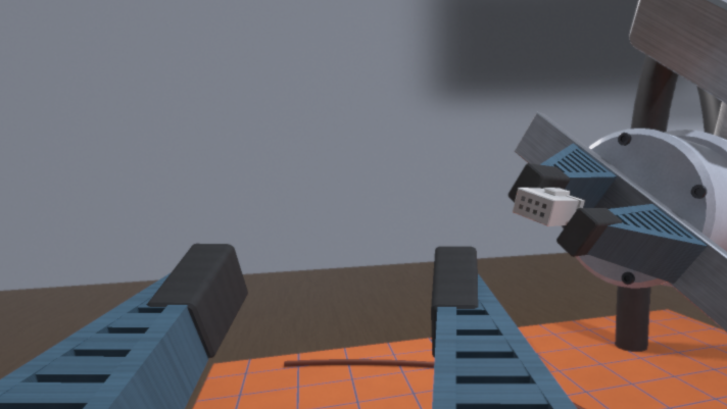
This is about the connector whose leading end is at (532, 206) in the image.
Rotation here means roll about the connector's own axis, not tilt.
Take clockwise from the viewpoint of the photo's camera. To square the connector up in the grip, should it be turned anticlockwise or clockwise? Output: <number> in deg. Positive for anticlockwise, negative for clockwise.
-20.0
